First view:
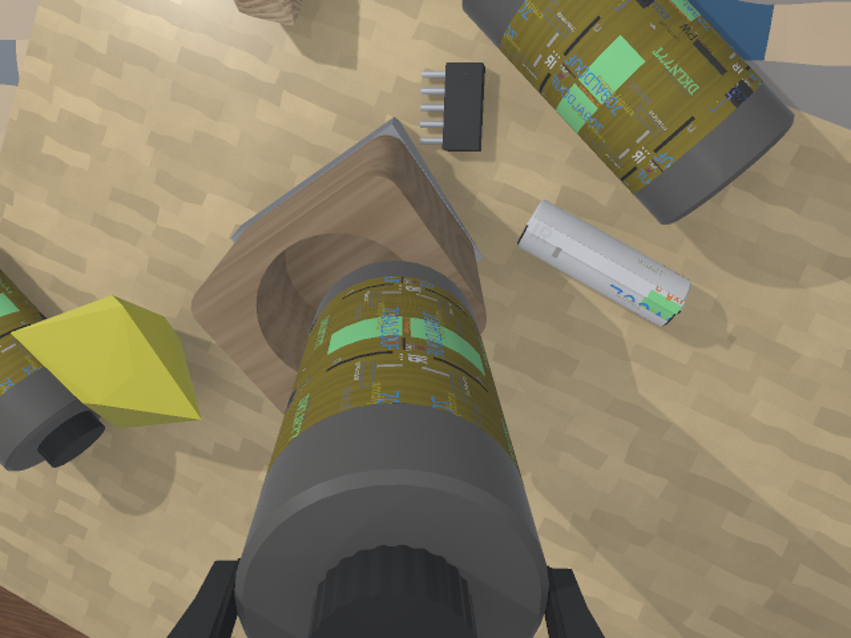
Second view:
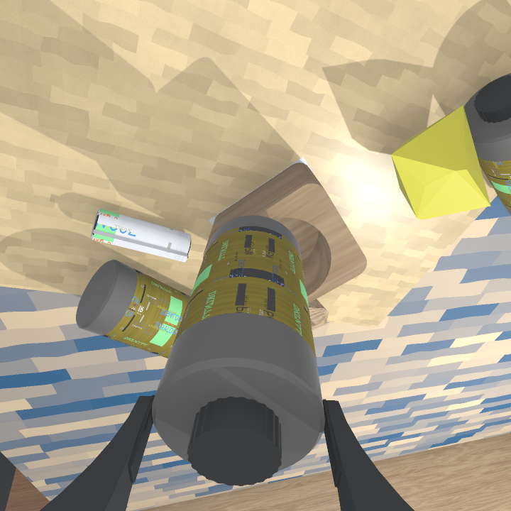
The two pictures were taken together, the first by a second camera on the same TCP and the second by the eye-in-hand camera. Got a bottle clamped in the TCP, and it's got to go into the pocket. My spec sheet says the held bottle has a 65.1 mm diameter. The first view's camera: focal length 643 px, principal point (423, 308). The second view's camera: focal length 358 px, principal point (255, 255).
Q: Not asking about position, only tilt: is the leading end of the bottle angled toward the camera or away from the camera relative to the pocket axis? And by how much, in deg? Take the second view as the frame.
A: Toward, 3°

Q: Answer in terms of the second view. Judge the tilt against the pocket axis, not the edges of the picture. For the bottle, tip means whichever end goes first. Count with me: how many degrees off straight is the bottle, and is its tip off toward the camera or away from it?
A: 3 degrees, toward the camera.

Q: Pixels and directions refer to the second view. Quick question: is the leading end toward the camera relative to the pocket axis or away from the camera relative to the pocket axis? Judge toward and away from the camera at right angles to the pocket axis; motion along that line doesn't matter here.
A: Toward

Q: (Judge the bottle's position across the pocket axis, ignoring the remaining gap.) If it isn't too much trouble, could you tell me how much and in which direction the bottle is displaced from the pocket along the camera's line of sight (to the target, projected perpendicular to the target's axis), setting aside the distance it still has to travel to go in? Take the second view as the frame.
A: 9 mm toward the camera
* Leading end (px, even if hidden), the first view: (395, 337)
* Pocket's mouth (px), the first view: (341, 313)
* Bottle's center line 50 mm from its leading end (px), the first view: (394, 402)
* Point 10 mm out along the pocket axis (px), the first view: (338, 325)
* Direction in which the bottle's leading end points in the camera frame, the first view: [-0.04, -0.38, 0.93]
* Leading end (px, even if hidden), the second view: (253, 257)
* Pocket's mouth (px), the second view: (284, 262)
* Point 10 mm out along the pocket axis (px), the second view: (285, 268)
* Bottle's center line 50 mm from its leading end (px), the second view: (249, 299)
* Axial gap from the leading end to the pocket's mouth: 7 mm
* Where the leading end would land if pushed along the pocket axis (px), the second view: (253, 253)
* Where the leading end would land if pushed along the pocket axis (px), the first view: (396, 328)

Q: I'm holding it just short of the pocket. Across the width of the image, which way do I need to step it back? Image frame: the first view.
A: To the left.
